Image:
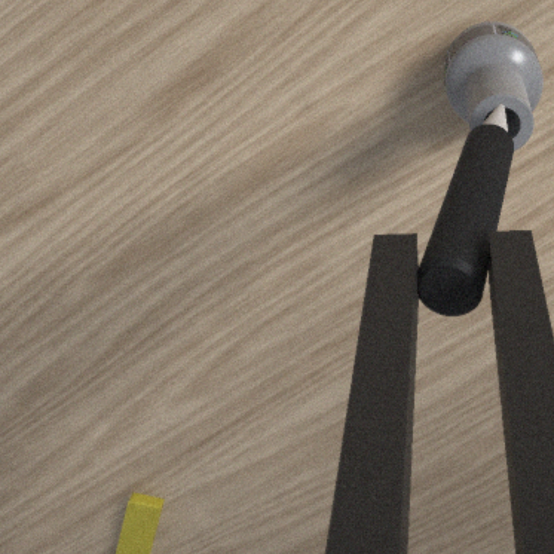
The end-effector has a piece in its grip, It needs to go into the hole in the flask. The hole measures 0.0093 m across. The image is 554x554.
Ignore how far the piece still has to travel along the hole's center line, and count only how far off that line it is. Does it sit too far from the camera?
No.
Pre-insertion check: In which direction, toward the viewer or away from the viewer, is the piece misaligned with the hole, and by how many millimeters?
Toward the viewer, 4.7 mm
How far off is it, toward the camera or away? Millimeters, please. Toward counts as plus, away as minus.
+4.7 mm
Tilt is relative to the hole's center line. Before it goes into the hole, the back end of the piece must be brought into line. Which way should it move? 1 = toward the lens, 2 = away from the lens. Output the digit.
2
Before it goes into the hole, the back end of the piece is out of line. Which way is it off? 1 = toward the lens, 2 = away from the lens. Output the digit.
1
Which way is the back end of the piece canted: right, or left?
It's canted left.
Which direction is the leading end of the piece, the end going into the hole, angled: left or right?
right
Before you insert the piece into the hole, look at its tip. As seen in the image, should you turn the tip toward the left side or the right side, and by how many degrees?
The left side, 9.5 degrees
